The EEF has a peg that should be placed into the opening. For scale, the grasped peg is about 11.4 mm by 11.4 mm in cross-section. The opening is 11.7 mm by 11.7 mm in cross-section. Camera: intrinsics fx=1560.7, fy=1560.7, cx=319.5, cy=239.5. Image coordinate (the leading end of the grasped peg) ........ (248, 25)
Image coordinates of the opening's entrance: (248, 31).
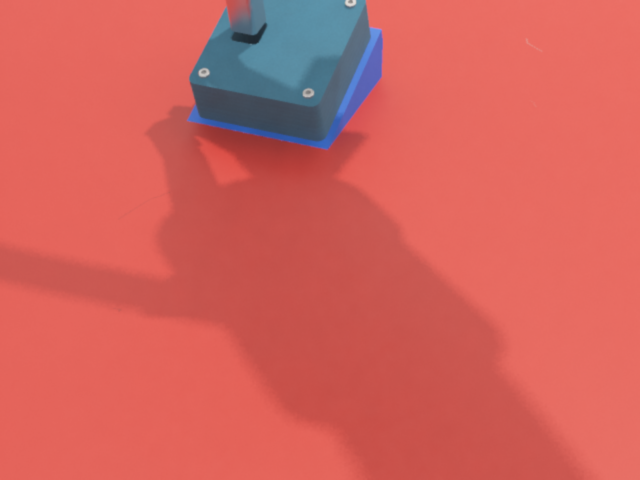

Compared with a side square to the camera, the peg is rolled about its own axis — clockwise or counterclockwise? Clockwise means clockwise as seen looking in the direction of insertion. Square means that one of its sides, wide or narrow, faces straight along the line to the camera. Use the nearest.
clockwise

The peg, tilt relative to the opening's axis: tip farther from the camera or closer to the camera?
closer

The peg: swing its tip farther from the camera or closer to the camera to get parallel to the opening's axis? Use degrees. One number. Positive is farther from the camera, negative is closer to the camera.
9

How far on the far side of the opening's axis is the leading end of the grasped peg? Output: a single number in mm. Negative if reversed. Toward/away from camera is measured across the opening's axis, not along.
1
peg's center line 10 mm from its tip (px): (245, 4)
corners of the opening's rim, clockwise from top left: (240, 18), (267, 23), (257, 44), (229, 39)
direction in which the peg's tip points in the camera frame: [0.10, 0.71, 0.70]
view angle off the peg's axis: 54 deg
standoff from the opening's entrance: 2 mm
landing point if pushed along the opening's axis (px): (249, 29)
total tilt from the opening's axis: 9 deg
